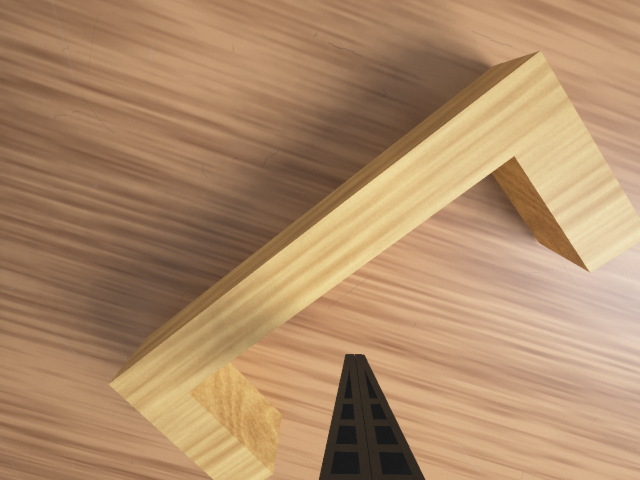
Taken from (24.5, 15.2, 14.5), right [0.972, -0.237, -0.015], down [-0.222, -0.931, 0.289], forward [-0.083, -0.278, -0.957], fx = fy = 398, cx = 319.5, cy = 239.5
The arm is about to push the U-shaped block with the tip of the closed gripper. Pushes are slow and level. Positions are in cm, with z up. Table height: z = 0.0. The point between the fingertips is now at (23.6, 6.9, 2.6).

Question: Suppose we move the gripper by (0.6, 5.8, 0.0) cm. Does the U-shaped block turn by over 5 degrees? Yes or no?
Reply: No

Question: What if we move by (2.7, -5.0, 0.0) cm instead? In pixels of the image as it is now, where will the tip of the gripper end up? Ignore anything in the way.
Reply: (453, 466)

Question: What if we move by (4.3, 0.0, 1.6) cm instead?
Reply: (499, 372)

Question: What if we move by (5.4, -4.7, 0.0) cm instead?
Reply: (525, 447)
